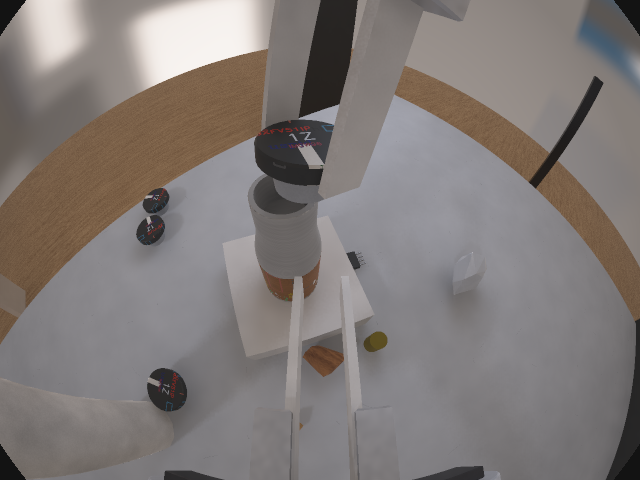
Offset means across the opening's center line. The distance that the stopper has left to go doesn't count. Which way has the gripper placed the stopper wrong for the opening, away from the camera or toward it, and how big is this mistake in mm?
Toward the camera, 8 mm.
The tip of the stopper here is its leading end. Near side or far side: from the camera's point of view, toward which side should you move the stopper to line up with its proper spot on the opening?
Far side
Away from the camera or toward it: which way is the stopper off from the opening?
toward
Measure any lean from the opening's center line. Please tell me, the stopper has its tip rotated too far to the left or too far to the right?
Too far to the left.
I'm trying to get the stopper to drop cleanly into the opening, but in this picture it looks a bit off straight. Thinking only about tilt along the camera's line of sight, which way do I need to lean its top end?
Toward the camera
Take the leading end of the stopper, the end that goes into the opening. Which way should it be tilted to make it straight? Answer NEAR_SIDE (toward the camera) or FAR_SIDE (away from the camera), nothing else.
FAR_SIDE
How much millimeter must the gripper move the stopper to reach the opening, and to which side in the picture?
11 mm to the left
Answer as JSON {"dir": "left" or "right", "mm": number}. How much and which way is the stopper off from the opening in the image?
{"dir": "right", "mm": 11}
